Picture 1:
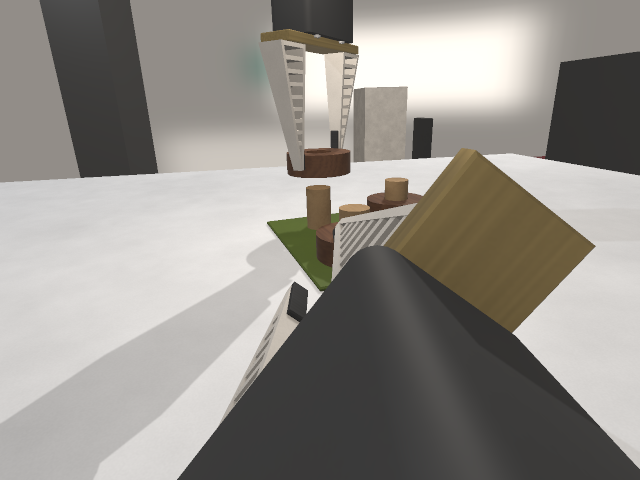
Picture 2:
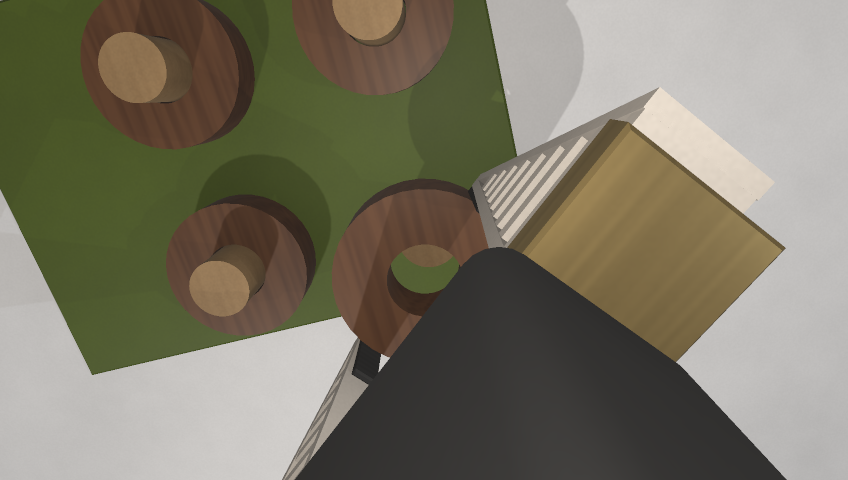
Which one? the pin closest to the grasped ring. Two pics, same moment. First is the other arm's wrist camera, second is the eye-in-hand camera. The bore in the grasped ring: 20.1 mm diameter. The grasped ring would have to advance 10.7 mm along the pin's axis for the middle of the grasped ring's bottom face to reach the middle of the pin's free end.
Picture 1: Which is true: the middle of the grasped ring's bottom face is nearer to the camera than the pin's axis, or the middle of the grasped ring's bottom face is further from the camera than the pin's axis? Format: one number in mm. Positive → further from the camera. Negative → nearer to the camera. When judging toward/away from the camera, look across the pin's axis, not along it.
4.0
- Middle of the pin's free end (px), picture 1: (318, 187)
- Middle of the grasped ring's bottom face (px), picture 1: (318, 172)
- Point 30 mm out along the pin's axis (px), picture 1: (317, 147)
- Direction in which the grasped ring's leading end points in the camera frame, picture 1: [0.03, 0.94, 0.33]
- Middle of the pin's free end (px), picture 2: (428, 238)
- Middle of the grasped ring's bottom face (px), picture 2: (425, 261)
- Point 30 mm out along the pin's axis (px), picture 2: (429, 271)
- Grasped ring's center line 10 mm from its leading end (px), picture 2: (425, 273)
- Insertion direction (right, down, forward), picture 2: [0.00, -0.28, 0.96]
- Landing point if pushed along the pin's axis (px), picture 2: (424, 250)
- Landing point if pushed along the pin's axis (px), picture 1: (319, 186)

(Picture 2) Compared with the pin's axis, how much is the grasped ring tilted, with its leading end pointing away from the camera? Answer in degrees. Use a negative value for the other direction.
0
